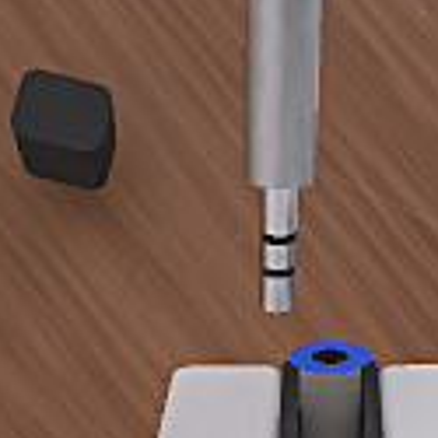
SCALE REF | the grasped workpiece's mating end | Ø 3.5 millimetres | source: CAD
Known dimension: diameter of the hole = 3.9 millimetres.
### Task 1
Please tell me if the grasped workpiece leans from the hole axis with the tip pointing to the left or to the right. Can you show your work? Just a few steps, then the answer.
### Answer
Tip at [276, 309]
20 mm back along its center line: [280, 115]
If it were straight, that would be at [270, 110]
The difference has a component of 10.6 px to the right
At about 10.72 px/mm, that's 10.6 / 10.72 = 1.0 mm
Its rear end leans asin(1.0 / 20) = 3° that way, so its tip points to the left
Answer: left
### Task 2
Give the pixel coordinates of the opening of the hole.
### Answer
[330, 356]
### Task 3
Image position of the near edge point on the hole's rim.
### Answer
[330, 364]
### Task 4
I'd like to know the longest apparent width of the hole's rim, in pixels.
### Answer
37 px
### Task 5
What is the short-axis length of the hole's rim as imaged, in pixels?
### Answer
15 px
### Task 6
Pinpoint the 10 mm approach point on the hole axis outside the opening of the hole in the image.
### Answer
[329, 265]
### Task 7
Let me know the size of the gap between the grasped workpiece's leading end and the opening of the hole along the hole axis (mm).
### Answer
5.5 mm
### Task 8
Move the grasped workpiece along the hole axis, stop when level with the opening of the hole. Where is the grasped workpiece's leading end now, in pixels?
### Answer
[277, 359]
